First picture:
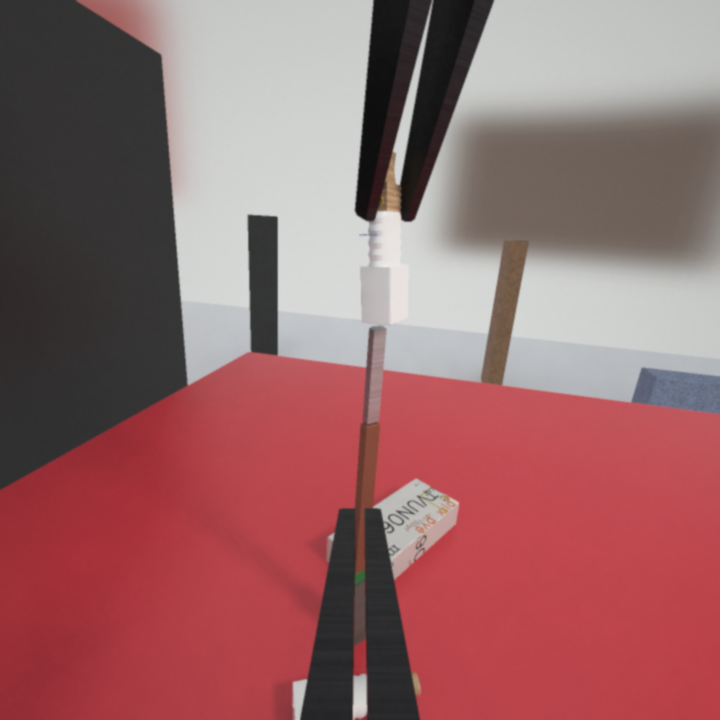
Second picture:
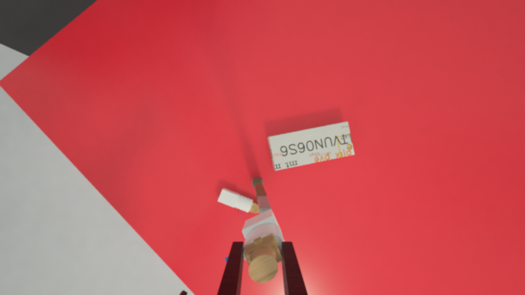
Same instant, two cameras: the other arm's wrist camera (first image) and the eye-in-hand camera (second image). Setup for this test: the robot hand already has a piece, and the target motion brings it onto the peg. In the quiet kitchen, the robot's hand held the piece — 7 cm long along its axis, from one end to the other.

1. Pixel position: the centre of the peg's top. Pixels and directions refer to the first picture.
[378, 326]
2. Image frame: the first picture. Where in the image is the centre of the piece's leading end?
[385, 320]
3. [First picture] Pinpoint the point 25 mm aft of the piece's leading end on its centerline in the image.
[384, 265]
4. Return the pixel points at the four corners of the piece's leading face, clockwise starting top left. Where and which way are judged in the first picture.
[360, 322], [379, 316], [408, 318], [391, 325]
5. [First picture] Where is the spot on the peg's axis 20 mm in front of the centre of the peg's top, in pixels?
[381, 284]
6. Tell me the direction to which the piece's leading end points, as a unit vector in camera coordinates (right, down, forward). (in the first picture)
[0.02, 0.96, 0.29]
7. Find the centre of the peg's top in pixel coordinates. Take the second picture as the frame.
[265, 212]
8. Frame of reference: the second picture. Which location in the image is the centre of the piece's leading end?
[263, 226]
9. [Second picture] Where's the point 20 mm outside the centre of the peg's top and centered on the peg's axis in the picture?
[268, 220]
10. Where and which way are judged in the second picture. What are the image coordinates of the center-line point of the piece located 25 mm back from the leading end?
[263, 236]
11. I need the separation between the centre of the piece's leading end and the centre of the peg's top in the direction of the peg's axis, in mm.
4.7 mm
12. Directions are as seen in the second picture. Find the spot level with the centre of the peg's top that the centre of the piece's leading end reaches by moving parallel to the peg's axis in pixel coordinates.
[262, 223]
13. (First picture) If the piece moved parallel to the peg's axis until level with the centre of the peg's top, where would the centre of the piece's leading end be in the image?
[384, 330]
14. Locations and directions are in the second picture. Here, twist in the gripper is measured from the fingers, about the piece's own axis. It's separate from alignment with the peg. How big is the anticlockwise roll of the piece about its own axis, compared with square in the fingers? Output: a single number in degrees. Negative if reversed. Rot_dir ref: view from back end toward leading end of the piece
+25
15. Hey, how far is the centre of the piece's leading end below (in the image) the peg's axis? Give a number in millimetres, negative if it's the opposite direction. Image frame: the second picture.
+7.6
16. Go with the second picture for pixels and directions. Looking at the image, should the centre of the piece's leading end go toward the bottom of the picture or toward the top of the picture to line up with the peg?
up
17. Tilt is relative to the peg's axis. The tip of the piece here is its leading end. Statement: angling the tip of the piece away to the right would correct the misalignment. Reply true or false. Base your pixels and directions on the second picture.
false
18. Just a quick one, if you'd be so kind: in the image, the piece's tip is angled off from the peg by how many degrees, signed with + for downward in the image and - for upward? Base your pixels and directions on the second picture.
+4°
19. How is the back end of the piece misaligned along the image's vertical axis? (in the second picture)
Tilted up
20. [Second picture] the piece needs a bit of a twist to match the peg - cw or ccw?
cw
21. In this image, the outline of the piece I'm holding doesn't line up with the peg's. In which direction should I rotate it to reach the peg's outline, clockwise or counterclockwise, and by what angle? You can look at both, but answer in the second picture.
Clockwise, 25°.
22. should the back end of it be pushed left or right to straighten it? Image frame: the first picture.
right
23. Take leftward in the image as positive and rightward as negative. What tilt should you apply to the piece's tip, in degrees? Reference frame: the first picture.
5°
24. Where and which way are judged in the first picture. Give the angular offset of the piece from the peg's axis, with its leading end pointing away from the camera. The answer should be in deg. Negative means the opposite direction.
-1
